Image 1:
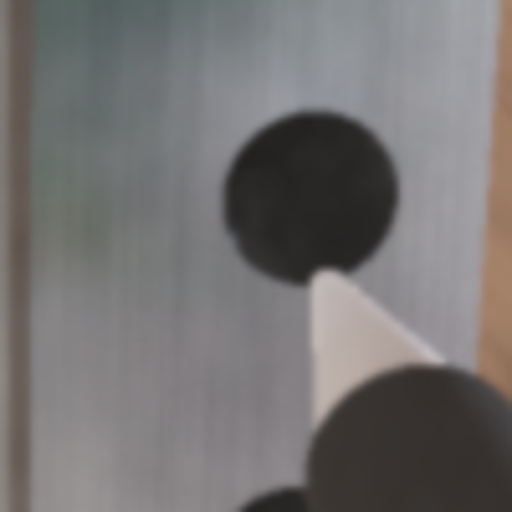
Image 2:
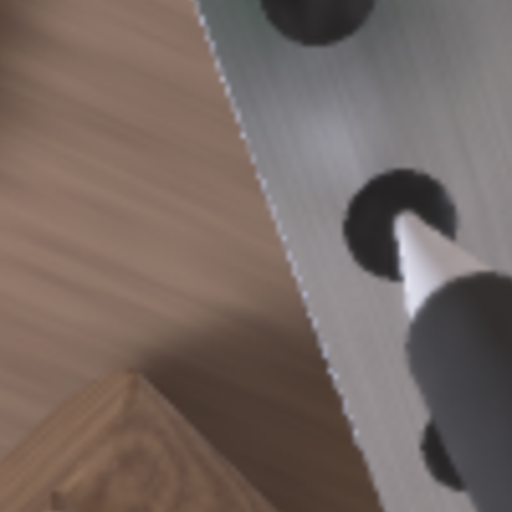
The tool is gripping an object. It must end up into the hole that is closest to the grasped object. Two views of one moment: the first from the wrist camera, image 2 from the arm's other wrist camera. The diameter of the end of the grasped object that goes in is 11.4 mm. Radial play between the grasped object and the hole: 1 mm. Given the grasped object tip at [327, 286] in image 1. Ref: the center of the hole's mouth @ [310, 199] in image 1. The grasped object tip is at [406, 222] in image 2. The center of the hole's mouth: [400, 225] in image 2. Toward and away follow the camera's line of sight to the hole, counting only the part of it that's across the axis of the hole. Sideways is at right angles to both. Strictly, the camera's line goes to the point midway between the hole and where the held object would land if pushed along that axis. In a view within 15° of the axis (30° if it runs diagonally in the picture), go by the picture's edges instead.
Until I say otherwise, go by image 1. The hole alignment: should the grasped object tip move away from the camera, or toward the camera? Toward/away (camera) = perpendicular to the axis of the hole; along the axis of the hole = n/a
toward

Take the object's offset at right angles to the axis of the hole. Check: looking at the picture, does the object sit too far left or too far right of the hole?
Too far left

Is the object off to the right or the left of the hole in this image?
The left
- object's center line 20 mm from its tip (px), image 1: [364, 362]
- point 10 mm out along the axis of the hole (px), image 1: [329, 229]
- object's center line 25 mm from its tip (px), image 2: [444, 285]
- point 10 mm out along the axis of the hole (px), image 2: [411, 248]
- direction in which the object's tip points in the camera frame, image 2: [-0.02, -0.39, 0.92]
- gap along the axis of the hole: 1.2 cm
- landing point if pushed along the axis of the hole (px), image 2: [392, 196]
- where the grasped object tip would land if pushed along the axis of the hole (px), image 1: [305, 246]
